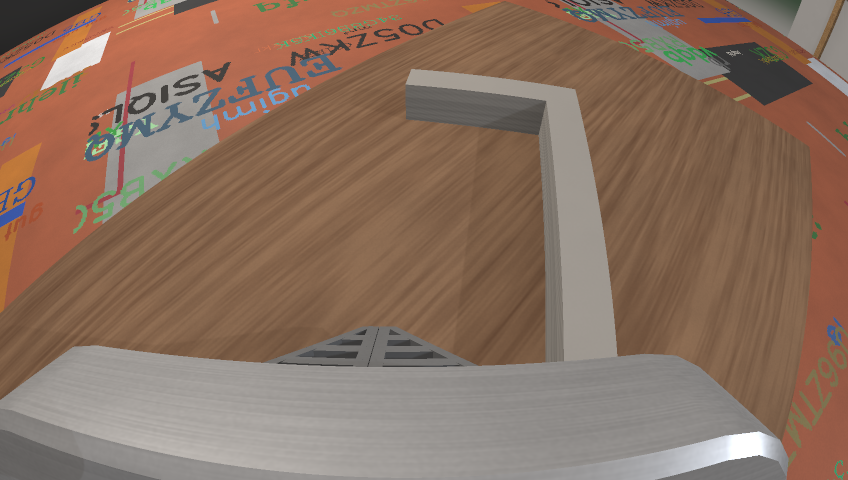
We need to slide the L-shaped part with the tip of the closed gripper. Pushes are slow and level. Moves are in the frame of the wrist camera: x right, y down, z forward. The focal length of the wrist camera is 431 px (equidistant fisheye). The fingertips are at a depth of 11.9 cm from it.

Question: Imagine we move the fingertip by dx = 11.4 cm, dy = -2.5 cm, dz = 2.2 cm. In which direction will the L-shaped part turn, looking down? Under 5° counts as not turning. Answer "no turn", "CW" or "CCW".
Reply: CCW
